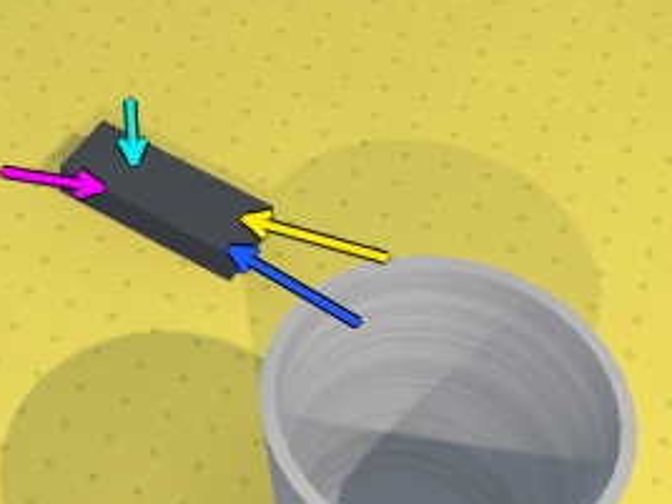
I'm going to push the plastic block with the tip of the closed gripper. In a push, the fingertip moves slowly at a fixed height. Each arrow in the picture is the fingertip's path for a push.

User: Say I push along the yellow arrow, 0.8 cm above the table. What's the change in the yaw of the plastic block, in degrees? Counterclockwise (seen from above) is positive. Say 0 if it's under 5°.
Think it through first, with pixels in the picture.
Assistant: The push goes from (385, 257) to (246, 219).
In the picture, it goes mostly left.
The center of mass is at (164, 198).
The push's line passes through the center of mass.
Pushing left, through the center of mass, slides it with almost no turn.
Answer: 0
